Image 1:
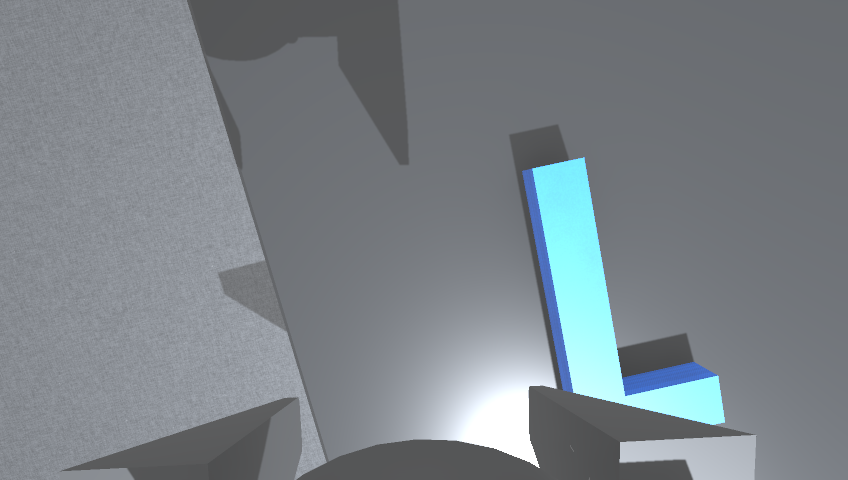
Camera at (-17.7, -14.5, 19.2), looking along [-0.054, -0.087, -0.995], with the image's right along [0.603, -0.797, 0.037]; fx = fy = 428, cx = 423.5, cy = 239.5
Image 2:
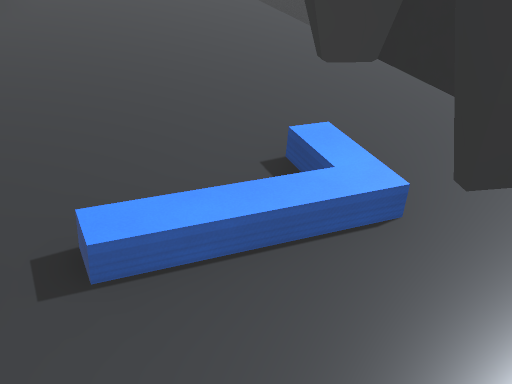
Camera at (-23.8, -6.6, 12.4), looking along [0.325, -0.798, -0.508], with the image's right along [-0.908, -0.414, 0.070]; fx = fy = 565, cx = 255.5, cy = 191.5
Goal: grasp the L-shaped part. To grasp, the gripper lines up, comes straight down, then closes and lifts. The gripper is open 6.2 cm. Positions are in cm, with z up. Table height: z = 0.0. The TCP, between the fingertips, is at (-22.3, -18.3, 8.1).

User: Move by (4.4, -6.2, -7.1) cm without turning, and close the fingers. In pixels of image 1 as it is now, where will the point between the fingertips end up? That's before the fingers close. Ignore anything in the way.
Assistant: (584, 337)

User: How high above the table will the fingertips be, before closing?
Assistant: 0.9 cm

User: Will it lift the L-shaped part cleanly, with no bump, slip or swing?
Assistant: Yes
